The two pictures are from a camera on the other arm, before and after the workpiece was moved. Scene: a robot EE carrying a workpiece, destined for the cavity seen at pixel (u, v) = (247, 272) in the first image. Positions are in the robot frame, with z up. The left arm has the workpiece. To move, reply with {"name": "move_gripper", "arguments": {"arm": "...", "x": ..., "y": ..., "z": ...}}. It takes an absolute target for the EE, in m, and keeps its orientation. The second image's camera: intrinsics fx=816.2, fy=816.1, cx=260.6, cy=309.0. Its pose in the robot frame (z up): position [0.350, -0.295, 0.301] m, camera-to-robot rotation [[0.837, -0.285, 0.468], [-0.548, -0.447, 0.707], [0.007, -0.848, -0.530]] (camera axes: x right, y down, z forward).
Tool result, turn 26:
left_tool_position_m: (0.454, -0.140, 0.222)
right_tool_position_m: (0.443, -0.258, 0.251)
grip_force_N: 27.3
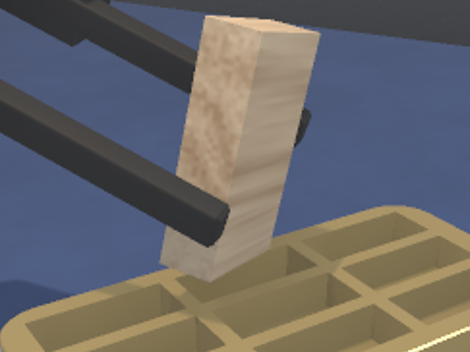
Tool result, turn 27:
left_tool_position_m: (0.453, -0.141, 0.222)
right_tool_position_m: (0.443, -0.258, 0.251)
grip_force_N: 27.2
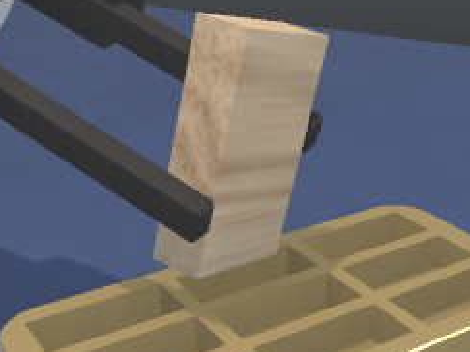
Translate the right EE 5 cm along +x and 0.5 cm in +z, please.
{"name": "move_gripper", "arguments": {"arm": "right", "x": 0.493, "y": -0.258, "z": 0.256}}
